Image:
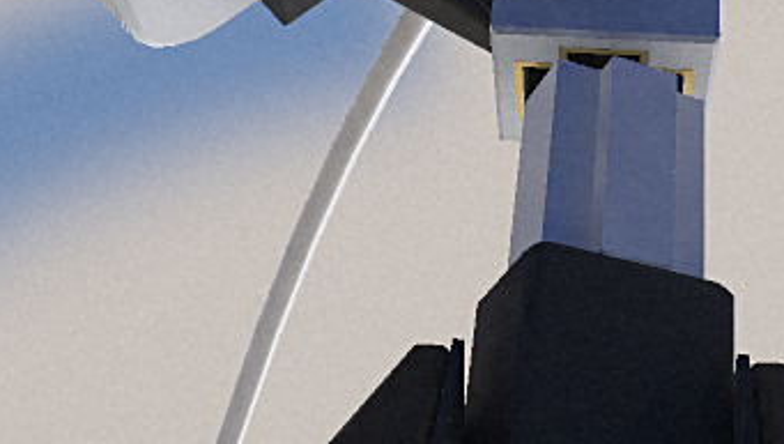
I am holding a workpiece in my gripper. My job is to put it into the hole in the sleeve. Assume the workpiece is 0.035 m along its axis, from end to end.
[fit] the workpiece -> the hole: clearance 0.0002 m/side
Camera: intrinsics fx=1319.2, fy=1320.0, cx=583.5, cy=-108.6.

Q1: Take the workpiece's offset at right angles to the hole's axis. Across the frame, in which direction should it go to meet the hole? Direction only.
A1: left

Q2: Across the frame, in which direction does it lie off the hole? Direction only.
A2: right

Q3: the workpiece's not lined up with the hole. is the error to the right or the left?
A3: to the right

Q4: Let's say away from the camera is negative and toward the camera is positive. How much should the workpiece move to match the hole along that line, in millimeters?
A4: -2.1 mm

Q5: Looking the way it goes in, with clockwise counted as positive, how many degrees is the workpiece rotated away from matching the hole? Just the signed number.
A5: +22
